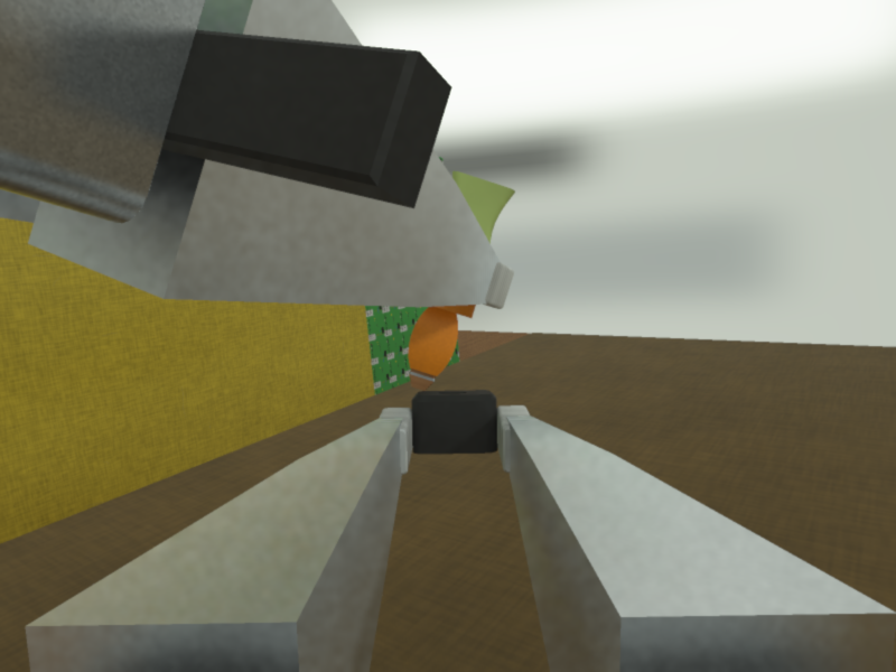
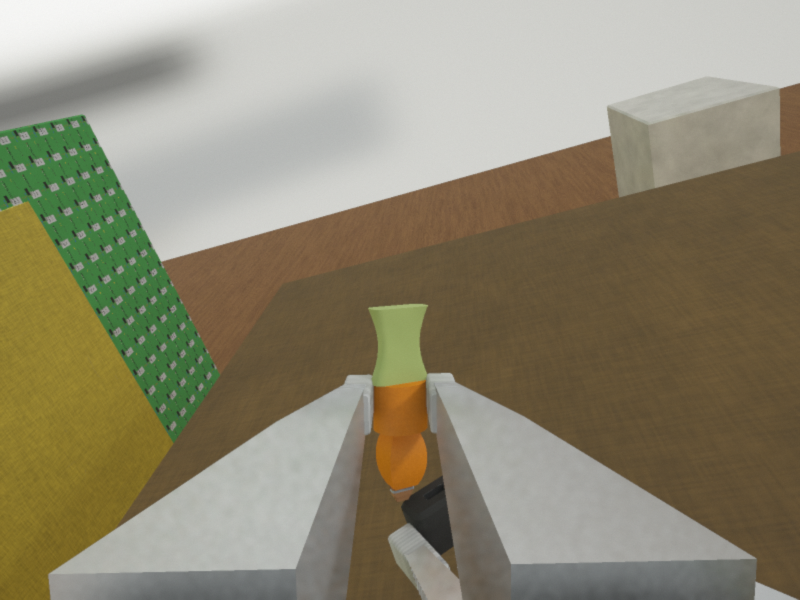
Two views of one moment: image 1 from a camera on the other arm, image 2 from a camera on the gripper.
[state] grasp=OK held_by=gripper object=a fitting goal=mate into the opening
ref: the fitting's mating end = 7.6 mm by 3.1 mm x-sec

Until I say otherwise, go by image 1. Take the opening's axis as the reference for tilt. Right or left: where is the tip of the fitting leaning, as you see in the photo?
left

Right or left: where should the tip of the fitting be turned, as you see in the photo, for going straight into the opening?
right

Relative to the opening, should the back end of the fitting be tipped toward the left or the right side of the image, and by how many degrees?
Toward the left side, 19 degrees

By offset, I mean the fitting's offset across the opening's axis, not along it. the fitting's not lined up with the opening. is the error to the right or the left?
to the left

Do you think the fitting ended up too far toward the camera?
No

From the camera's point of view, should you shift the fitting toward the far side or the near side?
The near side

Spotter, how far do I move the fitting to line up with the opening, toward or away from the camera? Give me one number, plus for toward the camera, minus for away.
+4.9 mm
